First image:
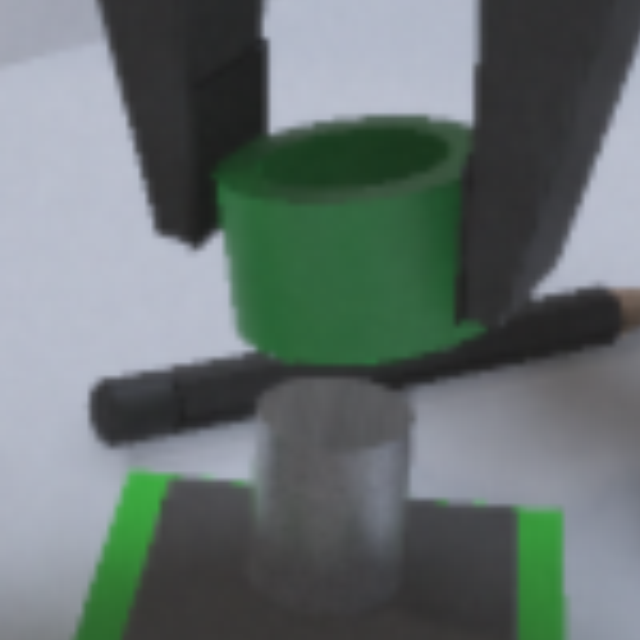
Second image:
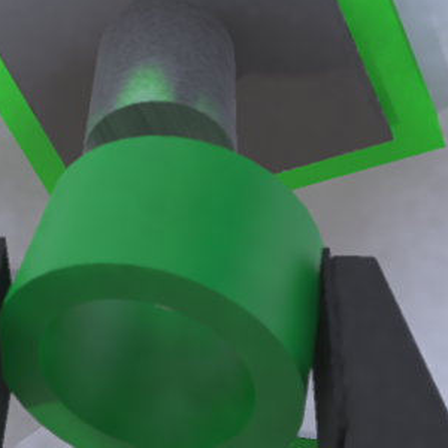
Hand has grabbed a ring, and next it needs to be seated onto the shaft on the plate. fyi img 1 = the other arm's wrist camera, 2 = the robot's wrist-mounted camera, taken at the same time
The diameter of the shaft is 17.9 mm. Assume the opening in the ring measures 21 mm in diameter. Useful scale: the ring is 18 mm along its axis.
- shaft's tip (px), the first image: (336, 412)
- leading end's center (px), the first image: (370, 311)
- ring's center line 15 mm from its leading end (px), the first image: (357, 182)
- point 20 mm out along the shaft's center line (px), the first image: (349, 250)
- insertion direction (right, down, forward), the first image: [-0.05, 0.95, 0.32]
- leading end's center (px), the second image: (183, 244)
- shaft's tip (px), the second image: (159, 162)
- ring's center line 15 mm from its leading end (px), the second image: (151, 354)
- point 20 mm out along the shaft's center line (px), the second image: (150, 289)
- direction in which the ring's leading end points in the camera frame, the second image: [0.26, -0.55, 0.80]
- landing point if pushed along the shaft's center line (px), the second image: (186, 163)
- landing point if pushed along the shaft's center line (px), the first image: (361, 419)
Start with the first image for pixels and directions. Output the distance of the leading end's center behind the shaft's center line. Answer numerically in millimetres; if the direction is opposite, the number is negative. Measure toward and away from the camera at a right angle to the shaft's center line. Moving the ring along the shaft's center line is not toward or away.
-1
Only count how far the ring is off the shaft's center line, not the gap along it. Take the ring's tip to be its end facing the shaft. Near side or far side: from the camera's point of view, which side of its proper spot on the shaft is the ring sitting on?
Near side
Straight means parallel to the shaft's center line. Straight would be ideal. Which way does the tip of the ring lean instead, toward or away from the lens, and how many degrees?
Toward the lens, 3°
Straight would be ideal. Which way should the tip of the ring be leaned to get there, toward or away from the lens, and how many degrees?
Away from the lens, 3°
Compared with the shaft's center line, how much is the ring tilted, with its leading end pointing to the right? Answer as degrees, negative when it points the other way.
10
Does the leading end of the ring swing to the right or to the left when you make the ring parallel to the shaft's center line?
left
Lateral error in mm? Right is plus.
3 mm
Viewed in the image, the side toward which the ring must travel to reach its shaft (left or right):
Left
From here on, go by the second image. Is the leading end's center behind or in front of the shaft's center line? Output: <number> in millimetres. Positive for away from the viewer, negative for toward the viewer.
0
